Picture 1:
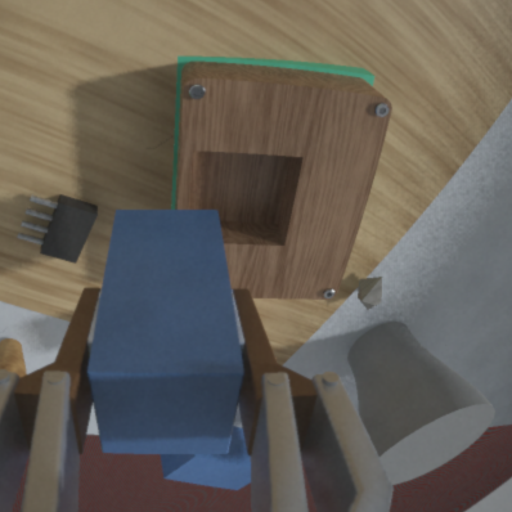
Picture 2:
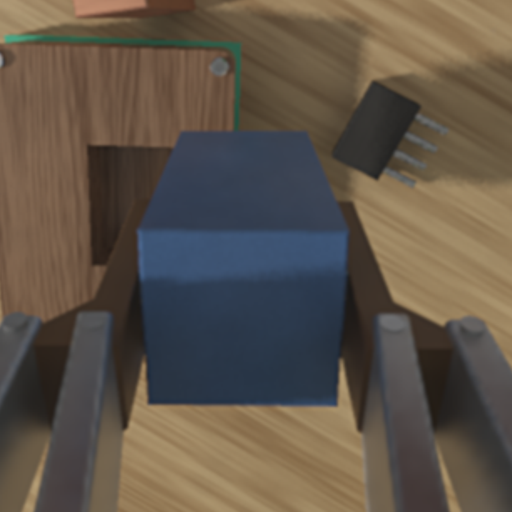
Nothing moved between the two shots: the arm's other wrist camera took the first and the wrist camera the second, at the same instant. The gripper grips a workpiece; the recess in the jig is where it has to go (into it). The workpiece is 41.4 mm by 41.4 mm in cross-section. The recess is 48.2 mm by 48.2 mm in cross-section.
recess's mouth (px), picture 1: (242, 201)
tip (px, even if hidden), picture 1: (166, 250)
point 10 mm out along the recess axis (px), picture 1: (245, 213)
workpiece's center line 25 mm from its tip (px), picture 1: (166, 287)
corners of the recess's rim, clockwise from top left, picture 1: (192, 150), (303, 157), (284, 245), (186, 242)
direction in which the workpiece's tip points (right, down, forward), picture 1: [0.01, -0.61, 0.79]
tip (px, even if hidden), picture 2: (243, 189)
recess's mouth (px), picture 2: (153, 208)
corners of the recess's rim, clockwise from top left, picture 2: (87, 144), (218, 148), (215, 269), (91, 265)
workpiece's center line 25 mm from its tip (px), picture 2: (243, 216)
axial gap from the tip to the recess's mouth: 19.9 mm
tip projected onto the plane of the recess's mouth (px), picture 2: (243, 175)
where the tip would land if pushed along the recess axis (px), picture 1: (166, 224)
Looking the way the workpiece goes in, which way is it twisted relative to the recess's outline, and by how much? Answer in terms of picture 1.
Counterclockwise, 1.5°
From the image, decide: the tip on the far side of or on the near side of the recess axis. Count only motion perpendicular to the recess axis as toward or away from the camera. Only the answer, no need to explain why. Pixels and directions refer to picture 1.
far side
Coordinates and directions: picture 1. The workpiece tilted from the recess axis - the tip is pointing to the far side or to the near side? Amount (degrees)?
2.7° to the far side
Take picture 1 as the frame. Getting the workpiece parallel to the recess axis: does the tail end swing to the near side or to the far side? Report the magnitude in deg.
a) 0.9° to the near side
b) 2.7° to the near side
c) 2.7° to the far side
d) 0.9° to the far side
c
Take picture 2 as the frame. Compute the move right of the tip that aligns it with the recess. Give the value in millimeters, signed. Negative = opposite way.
-29.6
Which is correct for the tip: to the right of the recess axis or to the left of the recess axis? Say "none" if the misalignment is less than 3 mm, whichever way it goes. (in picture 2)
right
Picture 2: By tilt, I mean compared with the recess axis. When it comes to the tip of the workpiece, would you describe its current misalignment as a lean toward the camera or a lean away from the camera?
Toward
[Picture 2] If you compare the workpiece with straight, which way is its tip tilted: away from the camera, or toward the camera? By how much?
Toward the camera, 2.6 degrees
